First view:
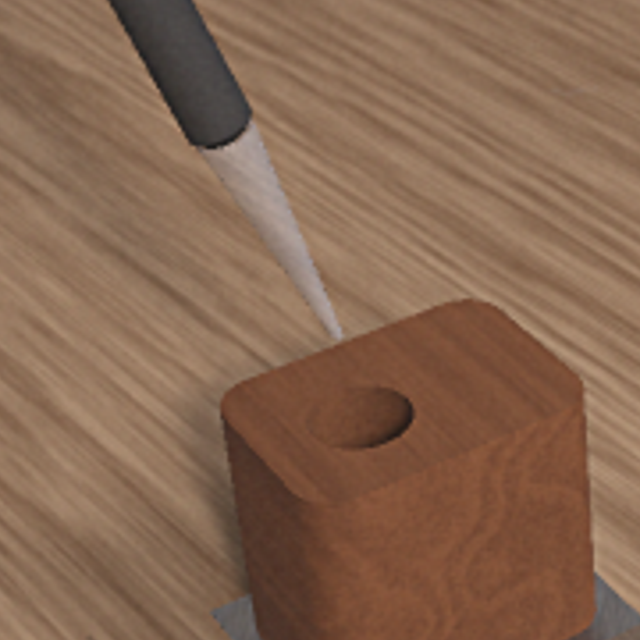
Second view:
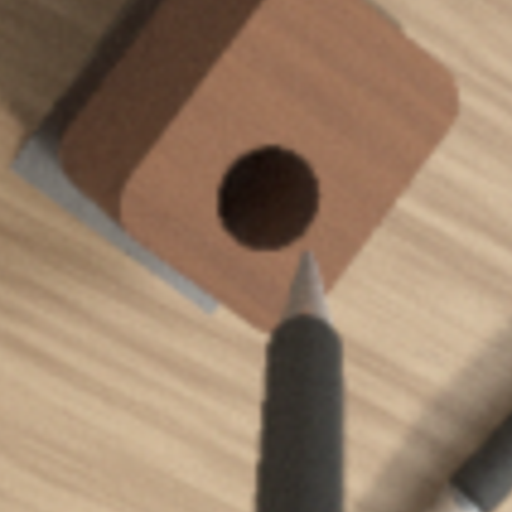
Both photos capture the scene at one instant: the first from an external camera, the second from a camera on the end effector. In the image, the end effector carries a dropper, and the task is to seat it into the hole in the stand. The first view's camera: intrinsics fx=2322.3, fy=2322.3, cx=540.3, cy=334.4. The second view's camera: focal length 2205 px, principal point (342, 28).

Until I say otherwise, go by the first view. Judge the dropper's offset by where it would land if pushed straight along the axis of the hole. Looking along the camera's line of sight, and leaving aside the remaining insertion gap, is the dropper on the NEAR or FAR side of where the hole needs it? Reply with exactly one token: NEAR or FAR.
NEAR

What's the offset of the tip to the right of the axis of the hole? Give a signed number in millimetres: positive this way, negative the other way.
-1

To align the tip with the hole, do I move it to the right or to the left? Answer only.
right

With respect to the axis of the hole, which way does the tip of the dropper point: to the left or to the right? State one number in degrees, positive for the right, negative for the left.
19.1

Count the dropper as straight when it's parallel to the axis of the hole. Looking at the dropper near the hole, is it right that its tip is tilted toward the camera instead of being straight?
Yes

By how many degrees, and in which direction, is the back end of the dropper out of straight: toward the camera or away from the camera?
3.3°, away from the camera
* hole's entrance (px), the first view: (360, 417)
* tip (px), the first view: (337, 336)
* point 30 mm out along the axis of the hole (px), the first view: (326, 139)
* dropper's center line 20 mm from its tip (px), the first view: (238, 158)
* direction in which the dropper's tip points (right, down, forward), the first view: [0.38, 0.77, 0.51]
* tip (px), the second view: (307, 255)
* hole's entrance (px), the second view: (268, 198)
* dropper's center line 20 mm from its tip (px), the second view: (305, 335)
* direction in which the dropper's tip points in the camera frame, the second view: [-0.01, -0.22, 0.98]
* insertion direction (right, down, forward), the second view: [-0.32, -0.12, 0.94]
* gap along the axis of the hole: 11 mm
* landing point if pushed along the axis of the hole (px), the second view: (270, 230)
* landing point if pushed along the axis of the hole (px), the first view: (350, 435)

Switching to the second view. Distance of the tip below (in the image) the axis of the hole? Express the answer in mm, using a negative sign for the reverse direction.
3

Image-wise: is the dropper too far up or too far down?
Too far down

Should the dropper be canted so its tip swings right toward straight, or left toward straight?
Left

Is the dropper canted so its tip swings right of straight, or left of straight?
Right

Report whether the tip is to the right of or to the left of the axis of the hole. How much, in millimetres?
0 mm
